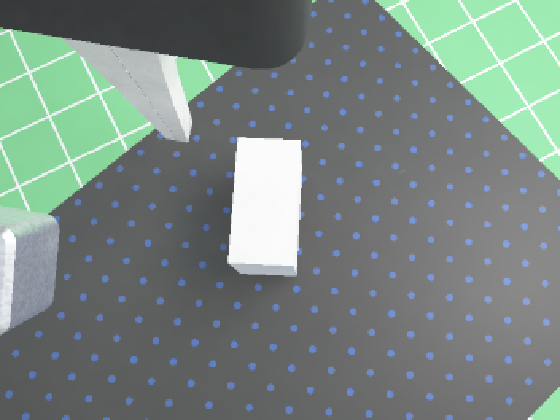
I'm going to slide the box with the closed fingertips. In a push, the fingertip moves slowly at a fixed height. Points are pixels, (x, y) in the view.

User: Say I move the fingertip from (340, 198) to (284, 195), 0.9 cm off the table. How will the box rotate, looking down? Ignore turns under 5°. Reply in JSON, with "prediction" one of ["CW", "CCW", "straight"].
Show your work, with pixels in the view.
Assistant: In the view, it goes mostly left.
The center of mass is at (268, 210). Projected to the push's height, it's at (270, 216).
The push's line passes above the center of mass.
Pushing left, above the center of mass, turns it counterclockwise.
Answer: {"prediction": "CCW"}
